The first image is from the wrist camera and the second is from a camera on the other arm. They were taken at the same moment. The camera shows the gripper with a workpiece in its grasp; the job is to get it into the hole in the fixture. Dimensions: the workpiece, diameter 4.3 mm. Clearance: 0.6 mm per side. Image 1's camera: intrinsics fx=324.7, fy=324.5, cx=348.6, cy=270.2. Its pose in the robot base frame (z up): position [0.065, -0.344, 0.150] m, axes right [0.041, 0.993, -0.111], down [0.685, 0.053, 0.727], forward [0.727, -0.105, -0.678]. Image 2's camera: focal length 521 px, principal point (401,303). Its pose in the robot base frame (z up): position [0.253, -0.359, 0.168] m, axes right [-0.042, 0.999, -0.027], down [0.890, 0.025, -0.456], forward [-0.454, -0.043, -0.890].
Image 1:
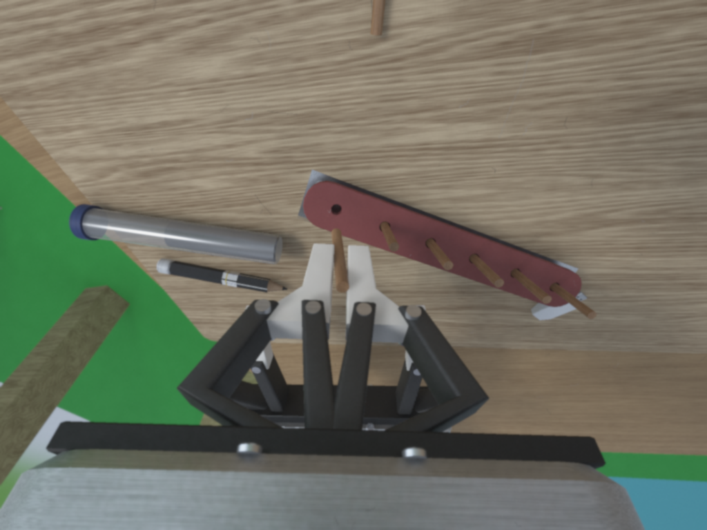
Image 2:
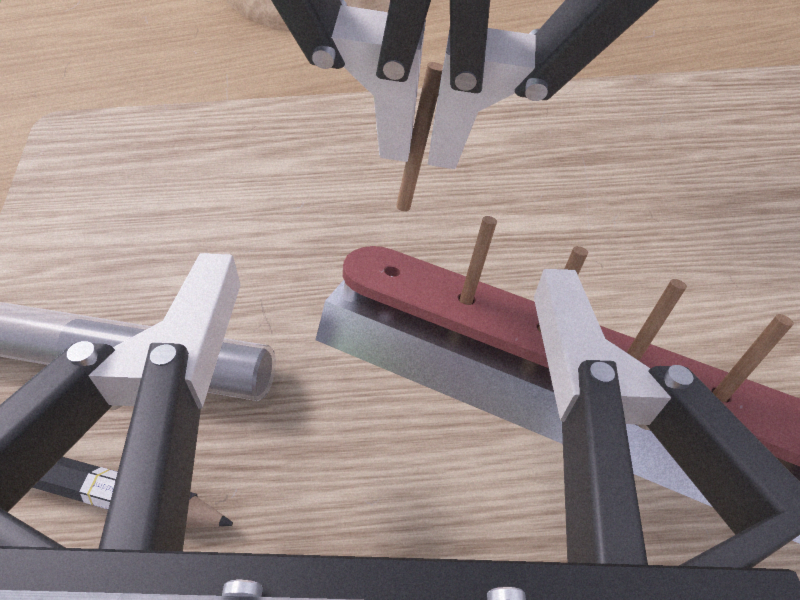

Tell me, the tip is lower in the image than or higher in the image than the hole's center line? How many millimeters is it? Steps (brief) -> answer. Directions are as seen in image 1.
Tip at (336,233), hole at (336,209)
Gap along the axis ≈ 27.0 mm
Pushed straight in, it lands at (336,216)
Its miss has a component of 7.0 px toward the bottom of the picture
Scale that way ≈ 1.93 px/mm
Offset = 7.0 / 1.93 = 3.6 mm
Final answer: Lower, 3.6 mm

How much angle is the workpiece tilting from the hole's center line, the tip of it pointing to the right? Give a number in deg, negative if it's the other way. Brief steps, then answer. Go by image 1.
Tip at (336,233)
30 mm back along its center line: (340,267)
If it were straight, that would be at (336,259)
The difference has a component of 4.1 px to the right
At about 2.83 px/mm, that's 4.1 / 2.83 = 1.4 mm
Its tail end leans asin(1.4 / 30) = 3° that way, so its tip points to the left
Final answer: -3

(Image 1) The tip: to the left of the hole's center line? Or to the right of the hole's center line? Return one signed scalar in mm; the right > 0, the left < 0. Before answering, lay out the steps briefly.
Tip at (336,233), hole at (336,209)
Gap along the axis ≈ 27.0 mm
Pushed straight in, it lands at (336,216)
Its miss has a component of 0.2 px to the left
Scale that way ≈ 1.97 px/mm
Offset = 0.2 / 1.97 = 0.1 mm
Final answer: -0.1

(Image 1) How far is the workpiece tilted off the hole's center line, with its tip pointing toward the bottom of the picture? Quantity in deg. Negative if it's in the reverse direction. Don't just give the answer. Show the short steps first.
Tip at (336,233)
30 mm back along its center line: (340,267)
If it were straight, that would be at (336,259)
The difference has a component of 9.0 px toward the bottom of the picture
At about 2.6 px/mm, that's 9.0 / 2.6 = 3.5 mm
Its tail end leans asin(3.5 / 30) = 7° that way, so its tip points toward the top of the picture
Final answer: -7
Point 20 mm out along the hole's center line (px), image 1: (336,220)
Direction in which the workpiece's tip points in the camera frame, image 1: [-0.08, -0.51, 0.85]
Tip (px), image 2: (403,206)
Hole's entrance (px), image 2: (392,270)
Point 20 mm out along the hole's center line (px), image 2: (400,220)
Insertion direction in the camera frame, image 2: [-0.14, 0.75, 0.65]
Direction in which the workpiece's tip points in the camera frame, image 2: [-0.18, 0.66, 0.73]
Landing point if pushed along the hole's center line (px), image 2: (391,277)

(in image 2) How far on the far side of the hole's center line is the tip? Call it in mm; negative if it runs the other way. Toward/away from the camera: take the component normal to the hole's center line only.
-3.6

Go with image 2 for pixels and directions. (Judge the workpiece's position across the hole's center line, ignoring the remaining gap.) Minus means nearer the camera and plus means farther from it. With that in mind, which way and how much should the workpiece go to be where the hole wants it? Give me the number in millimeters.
+3.6 mm

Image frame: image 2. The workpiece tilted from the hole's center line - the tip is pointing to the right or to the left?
Left

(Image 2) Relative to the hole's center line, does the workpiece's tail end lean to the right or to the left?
Right

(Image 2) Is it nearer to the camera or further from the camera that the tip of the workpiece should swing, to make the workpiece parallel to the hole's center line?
Nearer
